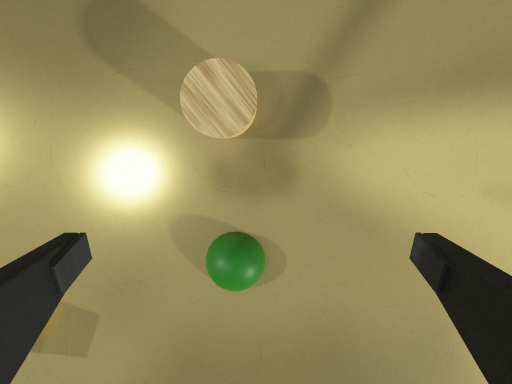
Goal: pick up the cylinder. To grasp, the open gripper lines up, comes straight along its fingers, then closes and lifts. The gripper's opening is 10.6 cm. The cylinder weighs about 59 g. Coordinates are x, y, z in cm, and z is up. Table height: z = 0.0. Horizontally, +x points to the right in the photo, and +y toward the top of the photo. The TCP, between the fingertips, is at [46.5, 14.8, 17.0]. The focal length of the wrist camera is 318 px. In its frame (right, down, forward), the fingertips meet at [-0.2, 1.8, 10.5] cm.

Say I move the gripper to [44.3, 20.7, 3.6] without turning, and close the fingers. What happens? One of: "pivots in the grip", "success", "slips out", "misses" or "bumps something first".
success
